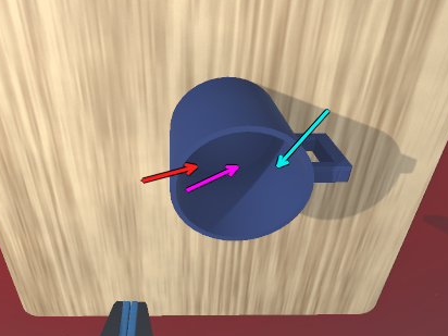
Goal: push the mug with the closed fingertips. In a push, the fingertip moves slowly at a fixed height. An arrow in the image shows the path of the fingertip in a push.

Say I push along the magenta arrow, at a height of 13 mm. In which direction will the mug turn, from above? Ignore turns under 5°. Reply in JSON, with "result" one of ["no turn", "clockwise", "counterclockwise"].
{"result": "counterclockwise"}

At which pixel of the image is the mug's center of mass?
(238, 149)

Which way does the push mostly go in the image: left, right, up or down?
right
